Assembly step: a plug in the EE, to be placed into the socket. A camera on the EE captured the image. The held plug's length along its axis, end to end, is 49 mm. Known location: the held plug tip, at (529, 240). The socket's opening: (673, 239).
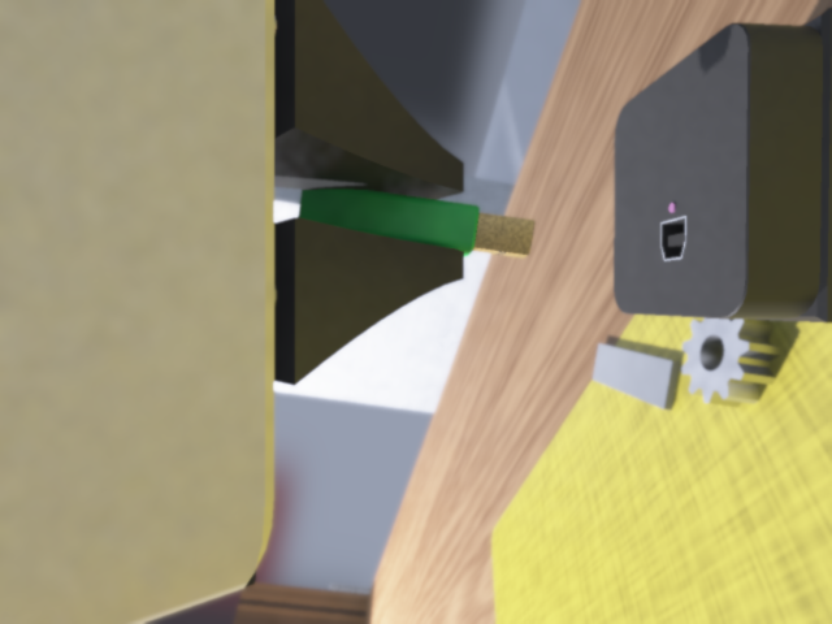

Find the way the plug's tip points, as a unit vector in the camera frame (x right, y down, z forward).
[0.99, 0.14, -0.01]
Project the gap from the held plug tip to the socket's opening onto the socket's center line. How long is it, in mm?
30 mm
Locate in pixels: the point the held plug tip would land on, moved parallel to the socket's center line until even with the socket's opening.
(660, 241)
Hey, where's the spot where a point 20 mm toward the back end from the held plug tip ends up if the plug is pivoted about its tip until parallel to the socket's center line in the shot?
(437, 239)
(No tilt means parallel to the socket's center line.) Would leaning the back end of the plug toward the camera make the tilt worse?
No
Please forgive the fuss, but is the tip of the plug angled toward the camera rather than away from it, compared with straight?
Yes
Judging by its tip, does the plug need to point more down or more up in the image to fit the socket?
up
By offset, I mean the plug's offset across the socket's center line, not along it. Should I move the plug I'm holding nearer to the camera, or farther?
I should move it nearer.
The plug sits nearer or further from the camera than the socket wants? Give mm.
Further, 5 mm.
